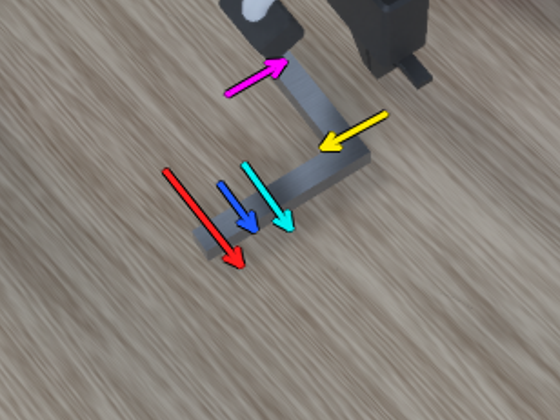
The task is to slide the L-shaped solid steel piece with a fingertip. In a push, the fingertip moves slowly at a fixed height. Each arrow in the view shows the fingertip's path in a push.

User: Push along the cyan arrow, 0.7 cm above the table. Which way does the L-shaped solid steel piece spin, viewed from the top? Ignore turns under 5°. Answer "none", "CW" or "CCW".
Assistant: CCW
